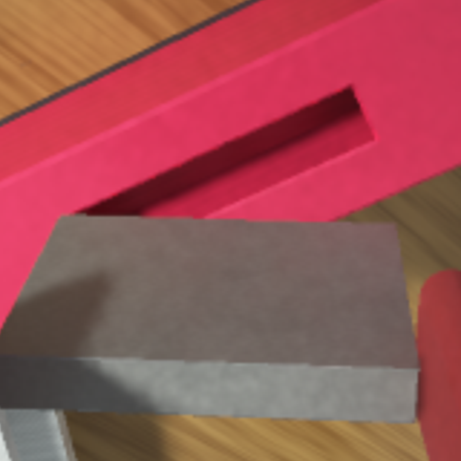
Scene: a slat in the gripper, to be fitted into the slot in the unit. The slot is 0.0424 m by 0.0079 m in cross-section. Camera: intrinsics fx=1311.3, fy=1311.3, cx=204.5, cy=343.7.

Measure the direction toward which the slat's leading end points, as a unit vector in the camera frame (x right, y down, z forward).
[0.07, -0.42, 0.90]
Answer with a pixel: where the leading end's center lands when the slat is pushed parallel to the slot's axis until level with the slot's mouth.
(227, 188)
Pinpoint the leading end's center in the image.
(226, 241)
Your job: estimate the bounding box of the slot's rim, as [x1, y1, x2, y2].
[61, 87, 375, 269]
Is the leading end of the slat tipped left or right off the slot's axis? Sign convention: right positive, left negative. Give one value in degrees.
3.1
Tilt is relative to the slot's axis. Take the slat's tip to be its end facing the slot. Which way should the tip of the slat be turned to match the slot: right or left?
Left
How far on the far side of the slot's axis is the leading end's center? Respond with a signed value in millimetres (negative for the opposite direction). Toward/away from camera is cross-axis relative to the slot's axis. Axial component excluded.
1
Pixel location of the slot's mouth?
(216, 181)
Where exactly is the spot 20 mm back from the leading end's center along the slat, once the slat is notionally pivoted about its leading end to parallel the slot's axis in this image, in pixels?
(225, 314)
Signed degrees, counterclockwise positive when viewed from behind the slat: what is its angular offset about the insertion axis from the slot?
-26.1
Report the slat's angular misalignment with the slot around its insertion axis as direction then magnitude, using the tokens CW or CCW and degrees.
CW 26.1
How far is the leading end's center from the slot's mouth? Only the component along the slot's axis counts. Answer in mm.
18 mm
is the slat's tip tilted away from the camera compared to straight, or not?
yes
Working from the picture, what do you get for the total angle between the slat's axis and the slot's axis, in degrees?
3.9
